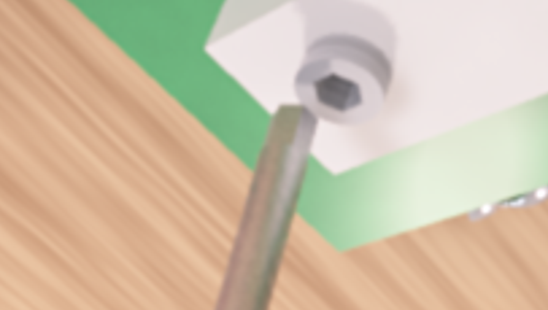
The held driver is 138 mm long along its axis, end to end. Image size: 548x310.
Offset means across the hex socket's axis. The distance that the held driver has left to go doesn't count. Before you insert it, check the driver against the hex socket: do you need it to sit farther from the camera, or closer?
Closer
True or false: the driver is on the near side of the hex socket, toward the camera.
False
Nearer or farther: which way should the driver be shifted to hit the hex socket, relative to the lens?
Nearer
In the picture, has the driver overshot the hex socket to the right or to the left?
It has overshot to the left.
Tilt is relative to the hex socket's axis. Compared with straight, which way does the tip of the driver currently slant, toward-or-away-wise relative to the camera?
Toward the camera
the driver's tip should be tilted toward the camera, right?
no
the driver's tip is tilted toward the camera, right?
yes
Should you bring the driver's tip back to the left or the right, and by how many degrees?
The right, 5°
